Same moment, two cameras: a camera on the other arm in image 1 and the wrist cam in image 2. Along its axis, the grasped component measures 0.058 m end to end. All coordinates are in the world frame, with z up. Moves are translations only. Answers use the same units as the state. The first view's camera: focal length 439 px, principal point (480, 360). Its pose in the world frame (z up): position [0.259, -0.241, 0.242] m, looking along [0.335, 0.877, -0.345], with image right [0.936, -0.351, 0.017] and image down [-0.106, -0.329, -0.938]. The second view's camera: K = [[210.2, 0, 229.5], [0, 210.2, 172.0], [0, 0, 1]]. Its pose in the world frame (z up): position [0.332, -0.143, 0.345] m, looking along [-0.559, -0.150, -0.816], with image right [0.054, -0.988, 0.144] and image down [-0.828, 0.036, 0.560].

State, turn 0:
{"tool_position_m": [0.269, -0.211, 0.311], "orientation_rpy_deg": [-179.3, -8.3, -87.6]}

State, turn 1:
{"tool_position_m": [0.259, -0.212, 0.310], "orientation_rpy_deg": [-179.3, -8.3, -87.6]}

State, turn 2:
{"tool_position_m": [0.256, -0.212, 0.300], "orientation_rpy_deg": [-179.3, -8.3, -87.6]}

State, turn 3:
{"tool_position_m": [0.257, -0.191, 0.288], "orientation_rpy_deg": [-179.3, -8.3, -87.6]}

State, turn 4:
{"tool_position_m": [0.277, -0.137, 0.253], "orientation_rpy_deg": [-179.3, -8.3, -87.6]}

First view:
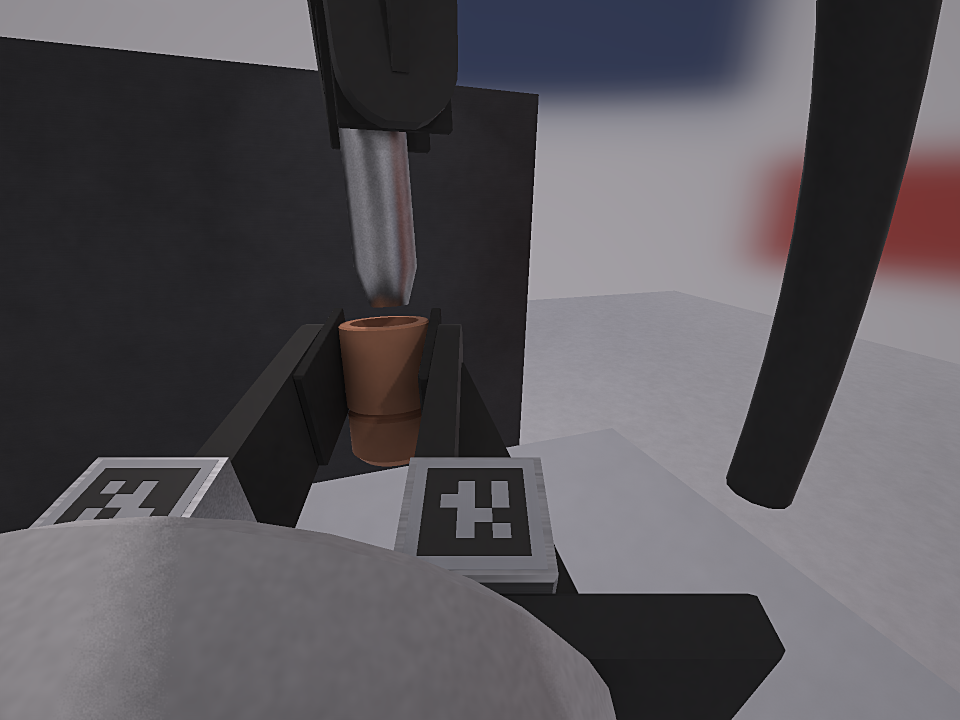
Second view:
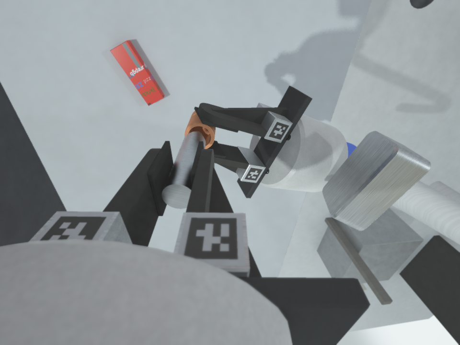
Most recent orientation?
[-179.3, -8.3, -87.6]

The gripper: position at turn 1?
[0.259, -0.212, 0.310]

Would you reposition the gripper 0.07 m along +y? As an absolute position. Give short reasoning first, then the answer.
Now at [0.277, -0.137, 0.253]
Move by [0.000, 0.070, 0.000]
x: 0.277 + 0.000 = 0.277
y: -0.137 + 0.070 = -0.067
z: 0.253 + 0.000 = 0.253
So: [0.277, -0.067, 0.253]
